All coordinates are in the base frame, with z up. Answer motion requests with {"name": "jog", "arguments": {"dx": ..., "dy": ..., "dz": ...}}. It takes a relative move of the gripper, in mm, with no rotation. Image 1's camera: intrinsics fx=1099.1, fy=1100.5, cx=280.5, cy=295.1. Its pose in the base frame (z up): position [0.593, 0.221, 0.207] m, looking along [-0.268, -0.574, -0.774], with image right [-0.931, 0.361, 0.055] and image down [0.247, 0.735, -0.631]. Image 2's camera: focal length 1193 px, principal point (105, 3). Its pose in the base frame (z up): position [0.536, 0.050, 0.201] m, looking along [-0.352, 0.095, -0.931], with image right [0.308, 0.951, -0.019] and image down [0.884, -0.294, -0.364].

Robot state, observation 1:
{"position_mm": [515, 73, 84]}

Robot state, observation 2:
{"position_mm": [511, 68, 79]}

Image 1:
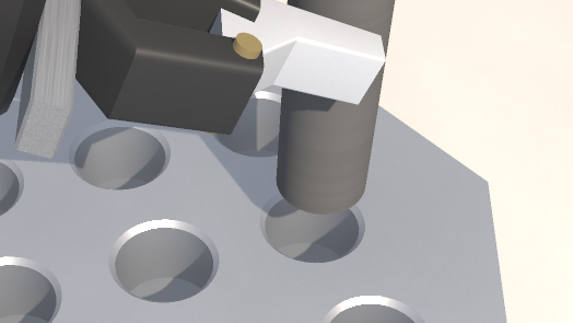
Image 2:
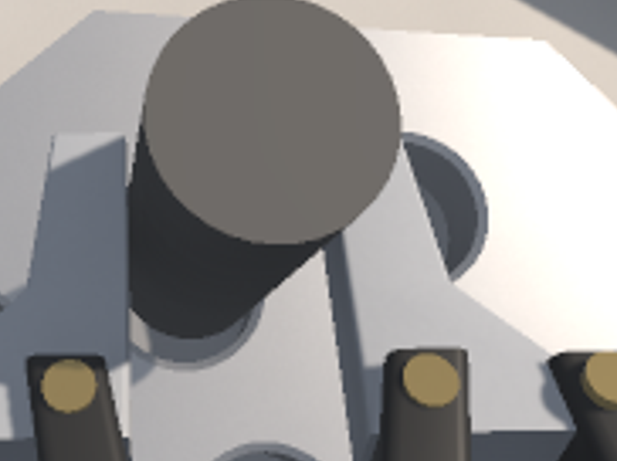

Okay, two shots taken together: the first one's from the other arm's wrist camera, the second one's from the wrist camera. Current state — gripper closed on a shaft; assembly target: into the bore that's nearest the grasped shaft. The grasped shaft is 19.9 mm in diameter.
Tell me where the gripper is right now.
[511, 68, 79]
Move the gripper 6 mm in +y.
{"name": "jog", "arguments": {"dx": 0, "dy": 6, "dz": 0}}
